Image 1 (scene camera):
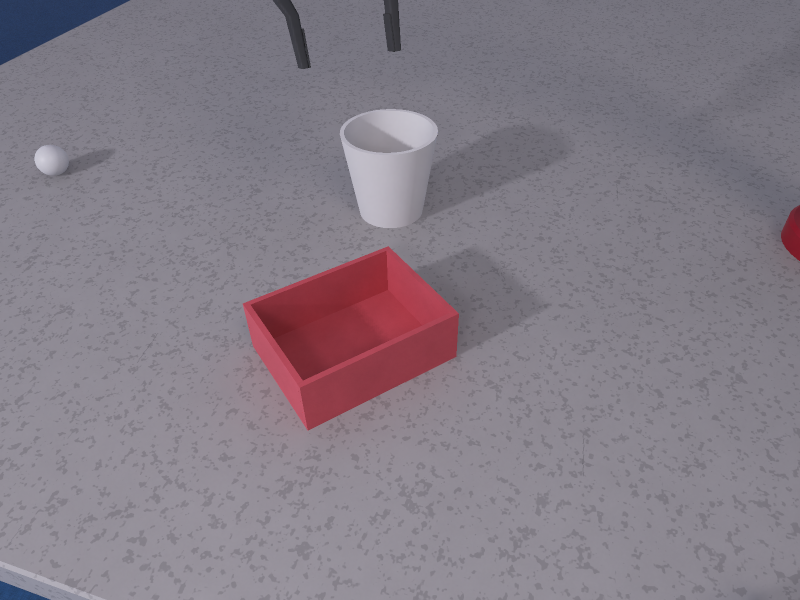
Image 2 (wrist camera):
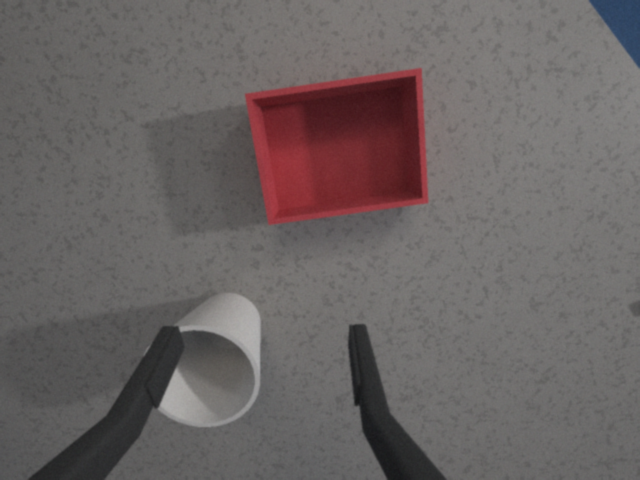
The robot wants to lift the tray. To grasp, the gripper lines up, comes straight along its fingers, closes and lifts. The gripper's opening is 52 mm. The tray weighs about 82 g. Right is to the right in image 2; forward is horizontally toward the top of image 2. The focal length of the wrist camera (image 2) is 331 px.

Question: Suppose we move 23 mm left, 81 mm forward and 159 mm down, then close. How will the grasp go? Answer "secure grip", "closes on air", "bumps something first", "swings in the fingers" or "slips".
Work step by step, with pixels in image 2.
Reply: Open fingertips: [224, 114] and [297, 113]
Their height above the table: 24 mm
Way in: clear.
The fingers overlap it by 19 mm from their tips.
Width at the pads: 5 mm
Once gripped, the pads press on it head-on.
Weight: about 82 g
Center of mass: [338, 150]
The pads can hold that.
Answer: secure grip
